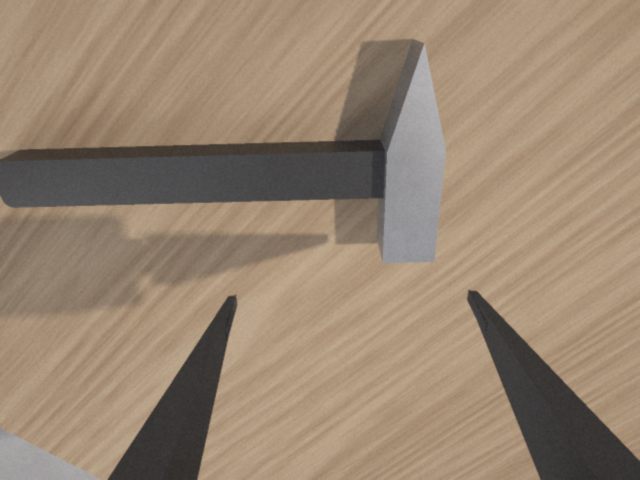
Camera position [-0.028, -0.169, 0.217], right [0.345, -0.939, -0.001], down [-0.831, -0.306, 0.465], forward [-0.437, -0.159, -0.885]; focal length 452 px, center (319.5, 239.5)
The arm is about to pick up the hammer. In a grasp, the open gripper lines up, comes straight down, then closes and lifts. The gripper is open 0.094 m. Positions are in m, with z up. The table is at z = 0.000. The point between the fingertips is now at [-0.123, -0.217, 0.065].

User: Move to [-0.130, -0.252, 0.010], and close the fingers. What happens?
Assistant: The fingers miss it, and close on air.

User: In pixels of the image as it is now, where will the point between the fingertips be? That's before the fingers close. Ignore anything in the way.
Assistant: [400, 264]

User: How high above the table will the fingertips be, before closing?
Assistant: 0.010 m

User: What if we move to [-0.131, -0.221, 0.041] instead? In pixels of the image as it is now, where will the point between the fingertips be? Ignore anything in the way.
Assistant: [350, 282]

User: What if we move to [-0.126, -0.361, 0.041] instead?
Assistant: [610, 355]

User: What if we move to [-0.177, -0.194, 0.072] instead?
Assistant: [257, 386]
